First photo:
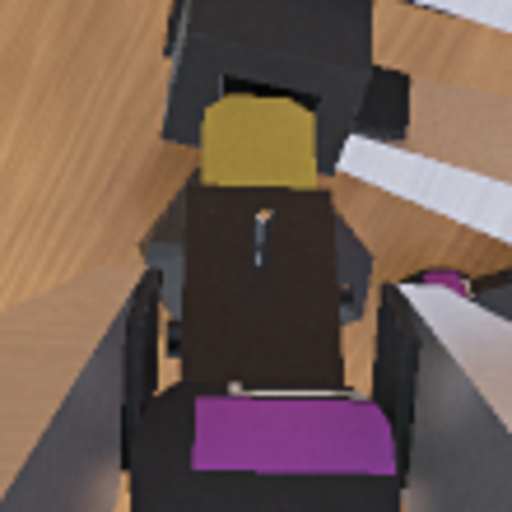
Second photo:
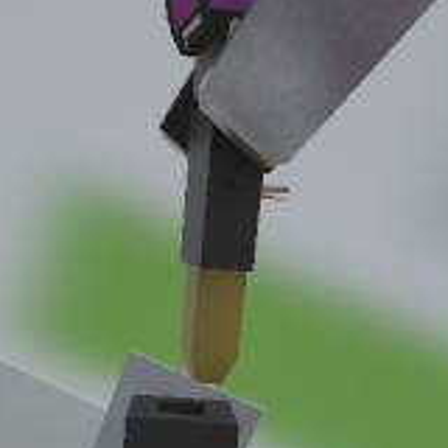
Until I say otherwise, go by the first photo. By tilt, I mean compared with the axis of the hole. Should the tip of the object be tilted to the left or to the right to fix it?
The tip should be tilted to the right.
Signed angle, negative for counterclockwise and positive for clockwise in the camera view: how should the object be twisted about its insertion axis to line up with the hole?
11°
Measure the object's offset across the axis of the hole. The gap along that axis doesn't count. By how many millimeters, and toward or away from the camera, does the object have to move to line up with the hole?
4.2 mm away from the camera.
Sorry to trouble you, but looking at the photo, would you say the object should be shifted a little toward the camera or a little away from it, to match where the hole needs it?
away
